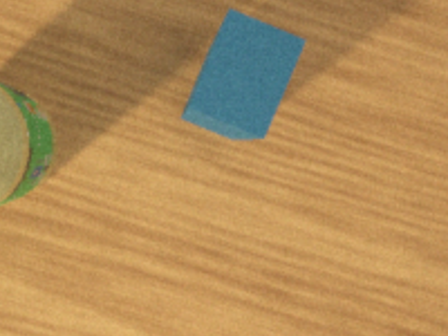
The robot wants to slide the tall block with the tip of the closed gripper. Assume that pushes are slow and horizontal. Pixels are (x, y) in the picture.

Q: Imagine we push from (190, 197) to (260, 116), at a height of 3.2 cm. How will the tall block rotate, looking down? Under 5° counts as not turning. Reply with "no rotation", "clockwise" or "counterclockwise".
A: counterclockwise
